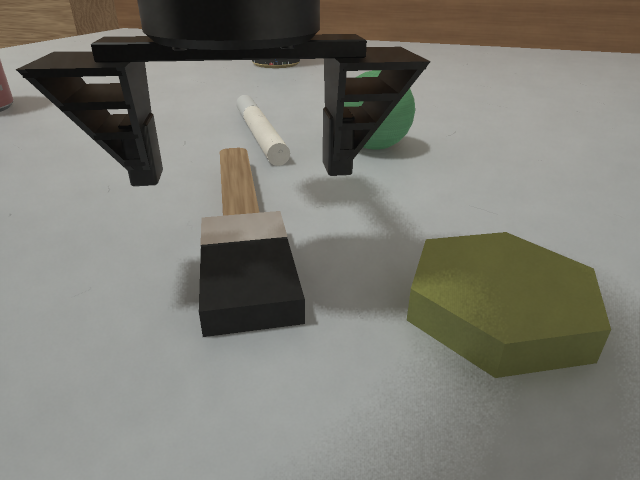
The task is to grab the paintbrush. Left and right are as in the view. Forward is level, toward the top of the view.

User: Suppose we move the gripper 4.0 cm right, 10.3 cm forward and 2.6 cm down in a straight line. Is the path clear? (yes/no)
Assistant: yes
